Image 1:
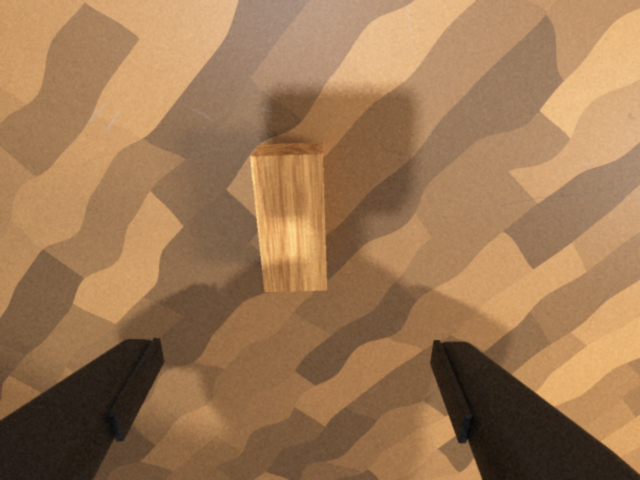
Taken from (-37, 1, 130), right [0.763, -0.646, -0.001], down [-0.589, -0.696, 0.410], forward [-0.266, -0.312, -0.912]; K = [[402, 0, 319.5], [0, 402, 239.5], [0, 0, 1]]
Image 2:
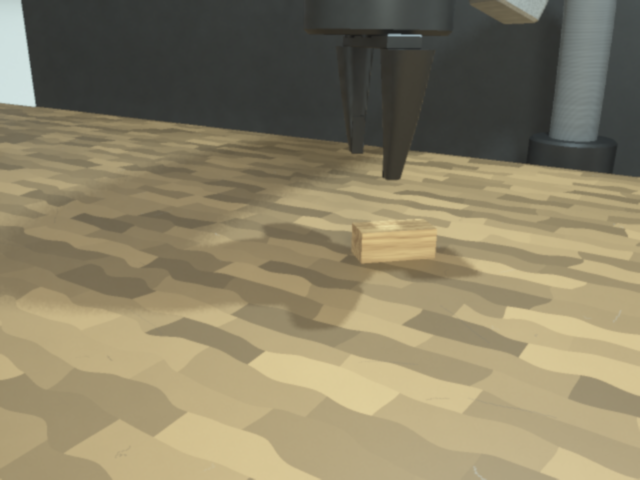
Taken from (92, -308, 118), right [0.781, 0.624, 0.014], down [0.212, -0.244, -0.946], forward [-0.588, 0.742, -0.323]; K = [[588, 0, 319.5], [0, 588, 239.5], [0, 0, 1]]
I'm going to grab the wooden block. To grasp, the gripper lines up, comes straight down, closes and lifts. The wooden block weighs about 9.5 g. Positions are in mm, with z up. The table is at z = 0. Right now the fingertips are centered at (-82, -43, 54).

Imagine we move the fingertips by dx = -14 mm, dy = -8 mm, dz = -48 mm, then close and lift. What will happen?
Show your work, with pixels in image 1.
Open fingertips: (202, 294) and (377, 295)
Their height above the table: 6 mm
Way in: clear.
Between the pads: nothing. They close 5 mm to the side of it.
Answer: The fingers miss it, and close on air.

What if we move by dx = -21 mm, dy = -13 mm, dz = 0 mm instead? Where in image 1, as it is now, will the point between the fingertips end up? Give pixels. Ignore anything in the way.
(270, 422)

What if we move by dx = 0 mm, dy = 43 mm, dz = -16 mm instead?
(180, 194)

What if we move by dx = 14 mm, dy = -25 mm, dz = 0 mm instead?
(408, 383)

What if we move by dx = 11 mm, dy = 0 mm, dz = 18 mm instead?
(335, 384)

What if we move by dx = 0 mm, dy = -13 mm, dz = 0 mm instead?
(332, 382)

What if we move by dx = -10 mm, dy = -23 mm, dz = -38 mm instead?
(326, 333)

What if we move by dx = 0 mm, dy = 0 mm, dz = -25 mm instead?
(301, 294)
